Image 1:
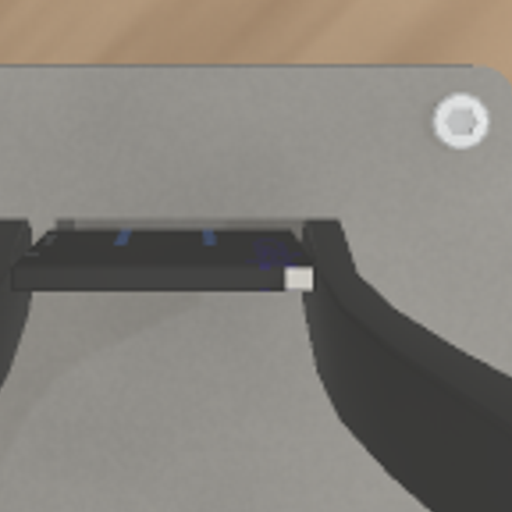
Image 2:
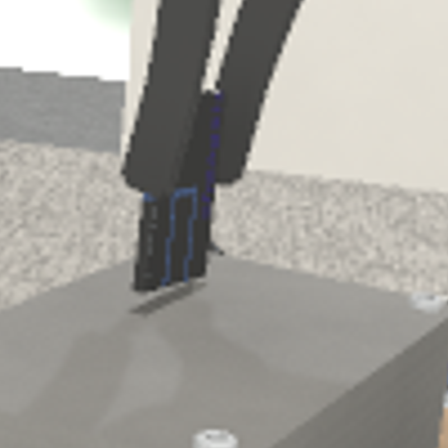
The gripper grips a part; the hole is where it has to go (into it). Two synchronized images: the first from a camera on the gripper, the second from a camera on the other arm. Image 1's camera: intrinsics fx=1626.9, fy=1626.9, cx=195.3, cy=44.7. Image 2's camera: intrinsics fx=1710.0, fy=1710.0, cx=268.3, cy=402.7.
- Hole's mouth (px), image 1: [180, 236]
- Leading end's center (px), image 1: [170, 240]
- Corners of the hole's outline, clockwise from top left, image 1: [54, 217], [307, 219], [307, 254], [54, 252]
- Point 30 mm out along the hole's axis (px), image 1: [147, 277]
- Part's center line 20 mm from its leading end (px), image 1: [166, 262]
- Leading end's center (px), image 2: [170, 283]
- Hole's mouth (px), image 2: [170, 297]
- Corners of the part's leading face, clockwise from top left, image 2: [132, 291], [194, 274], [205, 276], [143, 294]
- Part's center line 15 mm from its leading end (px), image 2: [180, 195]
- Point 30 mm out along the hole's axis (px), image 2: [186, 120]
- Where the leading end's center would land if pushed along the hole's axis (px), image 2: [169, 298]
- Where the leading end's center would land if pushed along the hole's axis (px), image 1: [172, 237]
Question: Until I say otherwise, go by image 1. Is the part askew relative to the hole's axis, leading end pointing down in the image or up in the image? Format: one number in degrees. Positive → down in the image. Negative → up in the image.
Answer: 1
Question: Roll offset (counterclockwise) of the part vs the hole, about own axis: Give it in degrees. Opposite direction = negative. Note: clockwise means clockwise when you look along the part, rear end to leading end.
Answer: 0
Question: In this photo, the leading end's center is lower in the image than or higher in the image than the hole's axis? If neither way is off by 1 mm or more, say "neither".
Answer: neither
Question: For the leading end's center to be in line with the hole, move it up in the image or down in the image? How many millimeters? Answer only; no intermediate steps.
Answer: 0.1 mm up
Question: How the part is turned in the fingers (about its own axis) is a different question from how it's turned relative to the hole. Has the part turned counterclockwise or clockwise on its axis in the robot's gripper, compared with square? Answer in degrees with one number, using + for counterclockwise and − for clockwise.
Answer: 0
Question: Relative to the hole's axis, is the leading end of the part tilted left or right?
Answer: Left
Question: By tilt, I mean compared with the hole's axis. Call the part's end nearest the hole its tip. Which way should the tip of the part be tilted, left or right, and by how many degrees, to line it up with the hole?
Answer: Right, 4 degrees
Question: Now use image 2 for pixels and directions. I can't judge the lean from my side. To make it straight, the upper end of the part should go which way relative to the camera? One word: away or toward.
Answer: toward
